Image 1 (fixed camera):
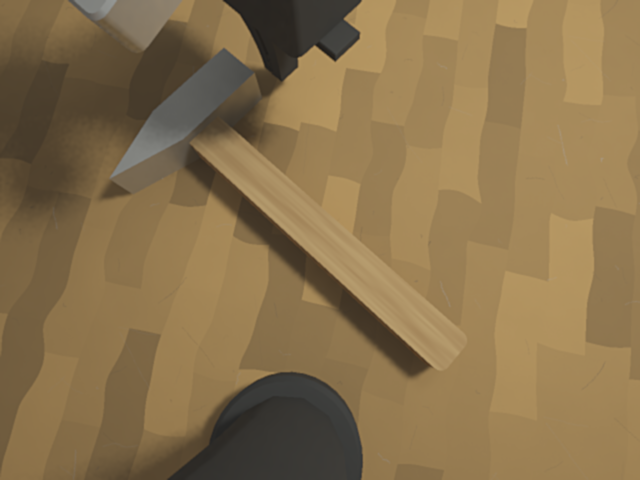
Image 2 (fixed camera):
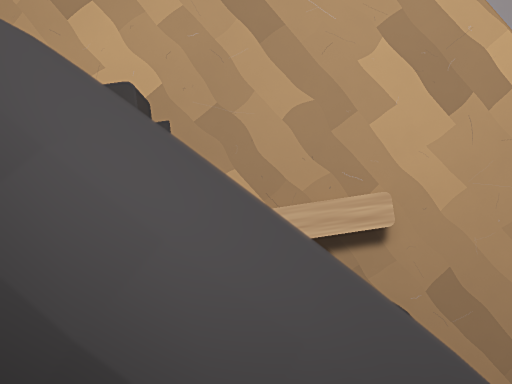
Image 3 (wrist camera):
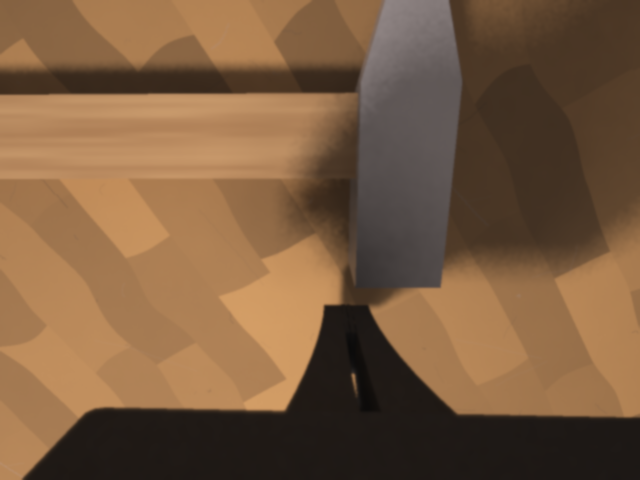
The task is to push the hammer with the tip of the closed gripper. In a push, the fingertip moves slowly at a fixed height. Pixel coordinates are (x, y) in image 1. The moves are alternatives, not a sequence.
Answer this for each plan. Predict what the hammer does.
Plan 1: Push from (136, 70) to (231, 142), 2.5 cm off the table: It slides along with almost no turn.
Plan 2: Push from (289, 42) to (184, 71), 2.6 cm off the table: It slides, and turns counterclockwise by about 25° (seen from above).
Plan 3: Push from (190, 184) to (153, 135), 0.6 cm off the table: It slides, and turns clockwise by about 35° (seen from above).
